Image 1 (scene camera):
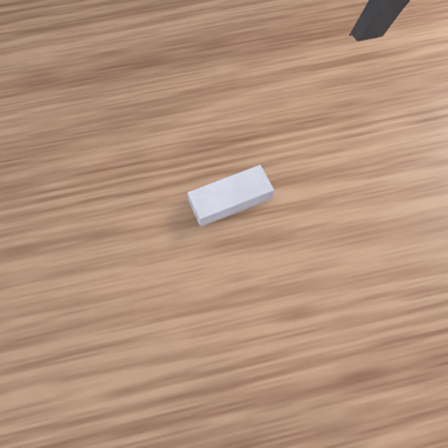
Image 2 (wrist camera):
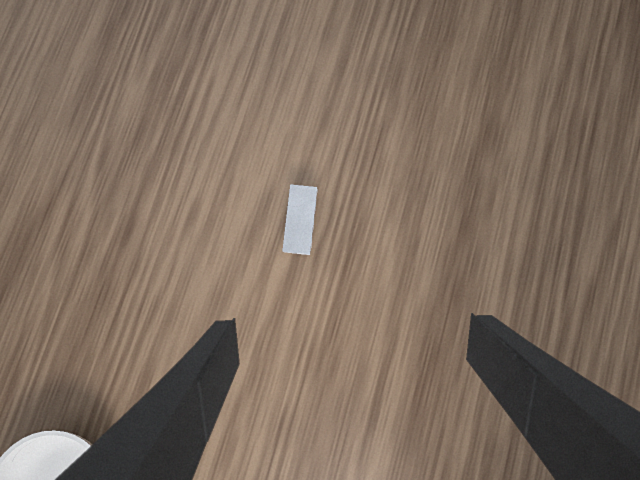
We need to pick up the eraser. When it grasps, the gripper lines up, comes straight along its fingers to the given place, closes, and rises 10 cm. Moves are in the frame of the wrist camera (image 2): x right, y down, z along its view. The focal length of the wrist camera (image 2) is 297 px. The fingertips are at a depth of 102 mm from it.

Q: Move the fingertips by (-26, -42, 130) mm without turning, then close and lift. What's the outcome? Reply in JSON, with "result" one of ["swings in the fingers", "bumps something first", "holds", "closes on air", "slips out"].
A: {"result": "holds"}
